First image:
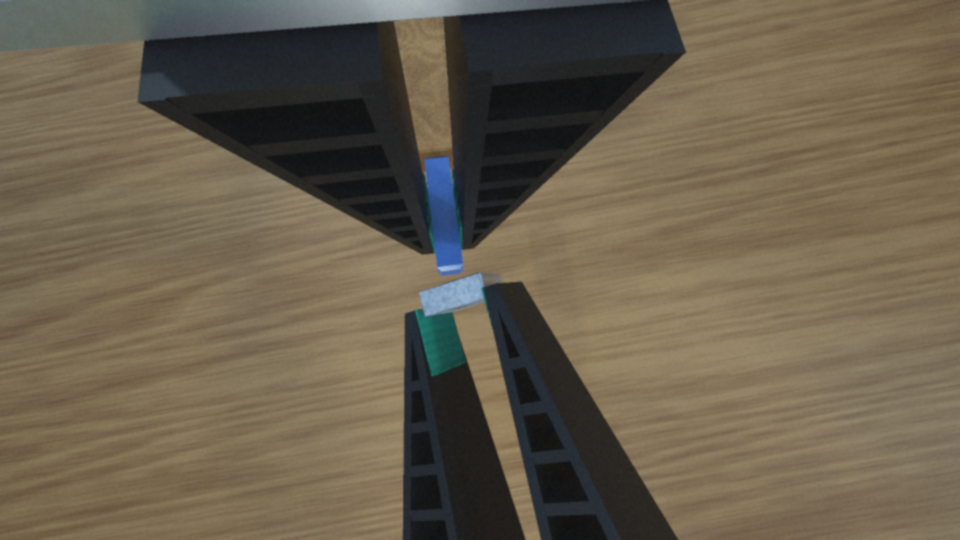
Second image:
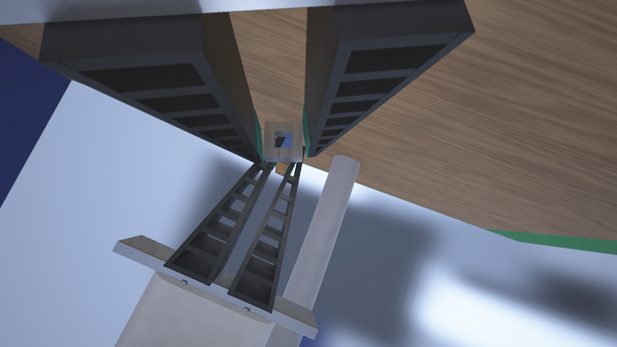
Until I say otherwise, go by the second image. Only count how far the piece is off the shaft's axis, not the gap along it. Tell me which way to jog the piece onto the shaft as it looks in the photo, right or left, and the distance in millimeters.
Right, 3.9 millimeters

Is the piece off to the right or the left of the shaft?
It's off to the left.

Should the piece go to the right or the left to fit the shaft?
It should go to the right.

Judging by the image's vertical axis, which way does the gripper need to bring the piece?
Up

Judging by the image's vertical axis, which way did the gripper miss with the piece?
Down

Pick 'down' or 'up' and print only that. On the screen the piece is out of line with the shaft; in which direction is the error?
down

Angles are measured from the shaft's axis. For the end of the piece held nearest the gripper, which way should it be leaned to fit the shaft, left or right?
right

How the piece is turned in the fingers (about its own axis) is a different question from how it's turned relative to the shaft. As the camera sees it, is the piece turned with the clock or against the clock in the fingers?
with

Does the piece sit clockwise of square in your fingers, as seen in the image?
Yes

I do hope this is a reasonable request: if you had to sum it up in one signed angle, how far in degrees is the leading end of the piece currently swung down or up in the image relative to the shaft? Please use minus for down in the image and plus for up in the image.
-9°

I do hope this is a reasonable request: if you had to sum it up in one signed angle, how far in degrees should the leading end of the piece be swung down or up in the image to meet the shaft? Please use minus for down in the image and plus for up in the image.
+9°

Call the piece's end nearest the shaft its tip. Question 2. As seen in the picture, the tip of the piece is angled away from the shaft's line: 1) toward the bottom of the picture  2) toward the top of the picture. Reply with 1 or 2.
1

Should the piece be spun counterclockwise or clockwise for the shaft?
Clockwise

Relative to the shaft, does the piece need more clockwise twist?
Yes.
